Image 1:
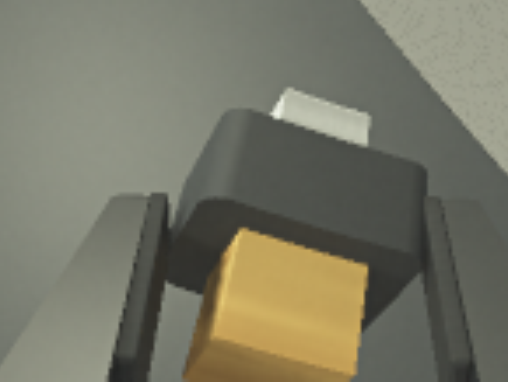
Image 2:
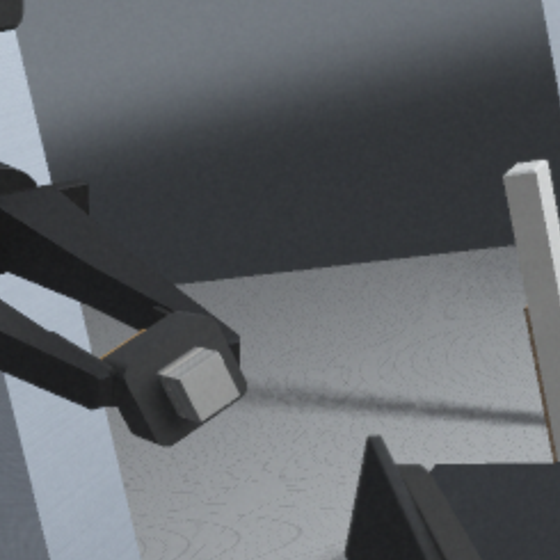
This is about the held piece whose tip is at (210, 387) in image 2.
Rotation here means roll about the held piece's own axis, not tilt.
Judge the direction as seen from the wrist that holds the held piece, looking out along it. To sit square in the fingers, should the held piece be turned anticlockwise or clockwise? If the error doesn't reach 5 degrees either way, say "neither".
anticlockwise
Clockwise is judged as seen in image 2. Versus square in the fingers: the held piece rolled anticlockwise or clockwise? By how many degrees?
anticlockwise, 20 degrees
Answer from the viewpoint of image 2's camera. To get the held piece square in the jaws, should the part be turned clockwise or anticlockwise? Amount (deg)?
clockwise, 20 degrees
